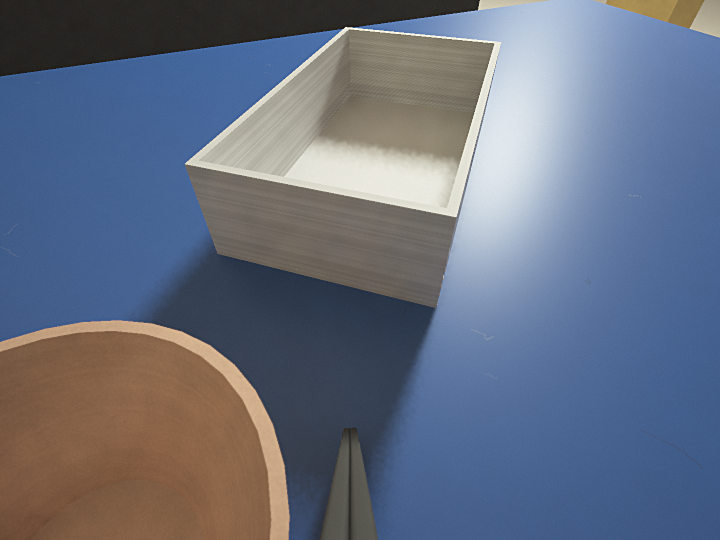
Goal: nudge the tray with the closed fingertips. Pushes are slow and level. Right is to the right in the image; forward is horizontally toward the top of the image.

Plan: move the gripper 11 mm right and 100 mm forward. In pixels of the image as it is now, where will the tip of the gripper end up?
(376, 233)

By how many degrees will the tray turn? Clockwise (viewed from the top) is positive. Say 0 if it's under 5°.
0
